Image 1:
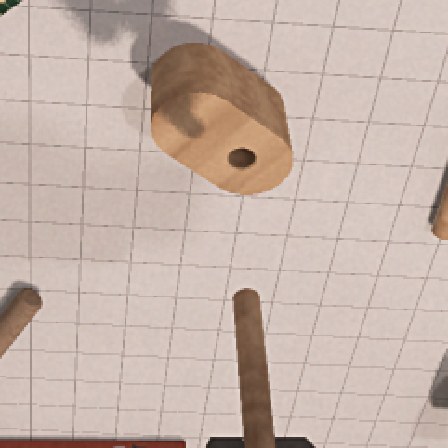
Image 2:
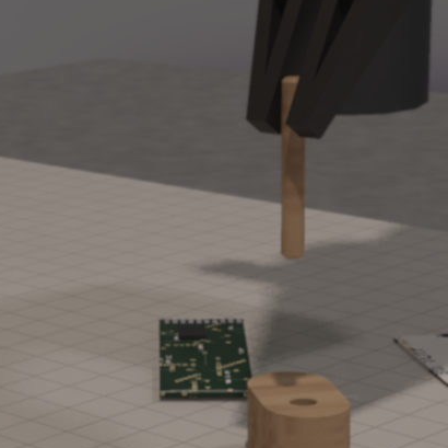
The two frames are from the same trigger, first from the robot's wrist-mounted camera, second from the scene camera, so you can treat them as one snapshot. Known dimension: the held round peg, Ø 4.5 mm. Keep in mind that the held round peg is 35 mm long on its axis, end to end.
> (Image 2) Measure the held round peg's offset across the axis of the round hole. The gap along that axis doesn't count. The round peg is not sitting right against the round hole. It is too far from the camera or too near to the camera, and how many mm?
Too near to the camera, by 1.1 mm.

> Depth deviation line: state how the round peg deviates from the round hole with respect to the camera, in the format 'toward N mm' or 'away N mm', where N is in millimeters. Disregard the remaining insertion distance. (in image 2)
toward 1.1 mm

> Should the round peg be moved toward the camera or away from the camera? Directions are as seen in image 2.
away from the camera

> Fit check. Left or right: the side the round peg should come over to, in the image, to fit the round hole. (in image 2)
Right

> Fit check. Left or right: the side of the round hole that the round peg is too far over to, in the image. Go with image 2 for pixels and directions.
Left
